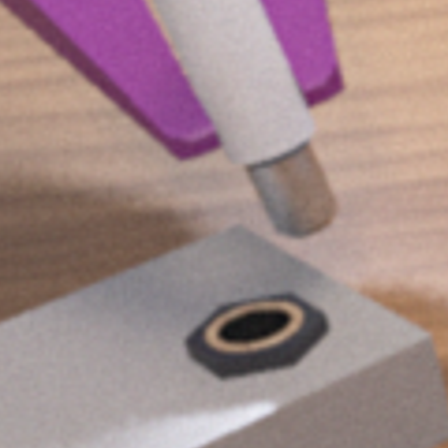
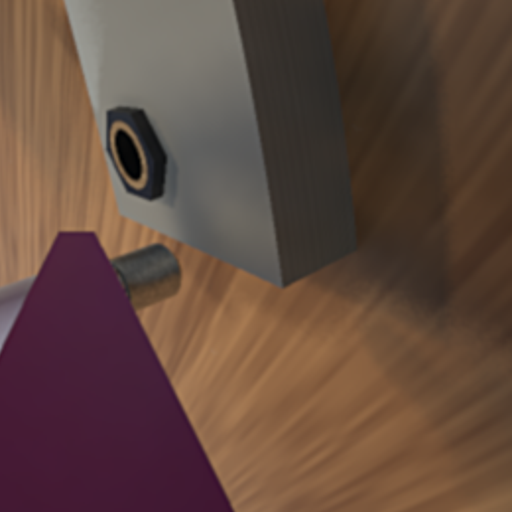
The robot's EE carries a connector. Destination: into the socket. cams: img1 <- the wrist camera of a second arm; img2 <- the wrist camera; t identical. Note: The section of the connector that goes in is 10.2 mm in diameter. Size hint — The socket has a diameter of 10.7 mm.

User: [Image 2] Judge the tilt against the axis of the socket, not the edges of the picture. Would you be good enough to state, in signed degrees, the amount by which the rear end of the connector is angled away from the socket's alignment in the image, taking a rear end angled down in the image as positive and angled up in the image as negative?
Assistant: -3°

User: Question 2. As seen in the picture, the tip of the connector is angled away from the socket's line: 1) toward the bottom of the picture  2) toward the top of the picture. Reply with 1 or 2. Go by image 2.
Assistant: 1

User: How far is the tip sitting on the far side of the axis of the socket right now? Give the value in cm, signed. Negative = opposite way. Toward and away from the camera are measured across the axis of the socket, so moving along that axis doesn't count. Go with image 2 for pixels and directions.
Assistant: -0.7

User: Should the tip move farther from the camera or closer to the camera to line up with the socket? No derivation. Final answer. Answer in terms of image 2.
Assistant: farther

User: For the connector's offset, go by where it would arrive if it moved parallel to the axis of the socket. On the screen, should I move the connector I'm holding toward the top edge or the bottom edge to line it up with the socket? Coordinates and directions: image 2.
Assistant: top

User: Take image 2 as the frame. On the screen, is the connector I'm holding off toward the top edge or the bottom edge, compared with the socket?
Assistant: bottom

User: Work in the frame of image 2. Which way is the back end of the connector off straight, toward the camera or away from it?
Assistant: Toward the camera, by 10°.

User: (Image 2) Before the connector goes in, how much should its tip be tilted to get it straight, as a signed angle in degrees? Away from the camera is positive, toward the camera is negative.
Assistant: -10°
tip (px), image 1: (311, 226)
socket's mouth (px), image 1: (254, 326)
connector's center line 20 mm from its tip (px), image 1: (254, 105)
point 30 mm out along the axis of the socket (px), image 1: (197, 130)
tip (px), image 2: (169, 267)
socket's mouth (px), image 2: (128, 155)
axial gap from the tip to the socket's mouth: 0.4 cm
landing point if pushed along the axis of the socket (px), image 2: (186, 260)
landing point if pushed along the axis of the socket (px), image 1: (316, 248)

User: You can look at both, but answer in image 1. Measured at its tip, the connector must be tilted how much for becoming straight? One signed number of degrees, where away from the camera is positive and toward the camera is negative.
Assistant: +5°

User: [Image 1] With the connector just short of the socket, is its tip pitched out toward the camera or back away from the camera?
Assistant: Out toward the camera

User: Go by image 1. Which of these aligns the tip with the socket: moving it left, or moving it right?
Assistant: left
